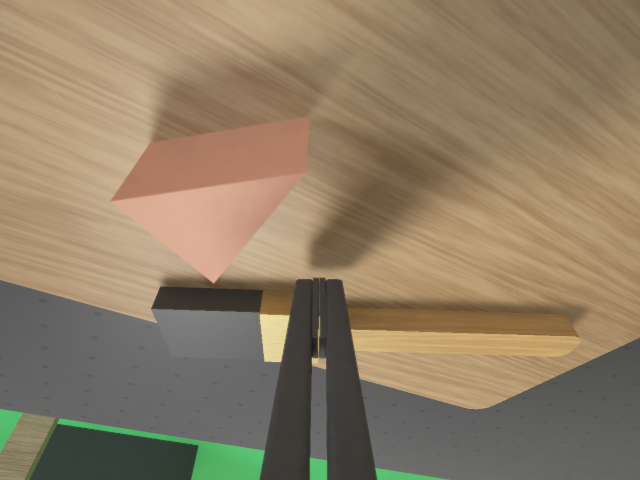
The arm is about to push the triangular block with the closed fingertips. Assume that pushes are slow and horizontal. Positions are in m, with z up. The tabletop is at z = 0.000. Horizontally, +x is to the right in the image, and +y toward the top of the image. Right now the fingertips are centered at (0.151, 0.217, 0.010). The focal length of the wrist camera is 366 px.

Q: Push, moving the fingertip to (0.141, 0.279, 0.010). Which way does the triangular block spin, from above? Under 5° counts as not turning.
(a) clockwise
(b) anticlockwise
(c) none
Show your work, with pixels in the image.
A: The push goes from (319, 288) to (284, 147).
In the image, it goes mostly up.
The center of mass is at (219, 191). Projected to the push's height, it's at (222, 182).
The push's line passes right of the center of mass.
Pushing up, right of the center of mass, turns it counterclockwise.
Answer: b

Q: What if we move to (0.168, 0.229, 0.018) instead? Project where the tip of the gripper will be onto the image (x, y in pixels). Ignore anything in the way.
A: (366, 284)

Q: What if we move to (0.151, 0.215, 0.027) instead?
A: (319, 327)

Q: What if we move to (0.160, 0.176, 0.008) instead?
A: (337, 339)

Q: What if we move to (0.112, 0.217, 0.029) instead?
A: (211, 330)
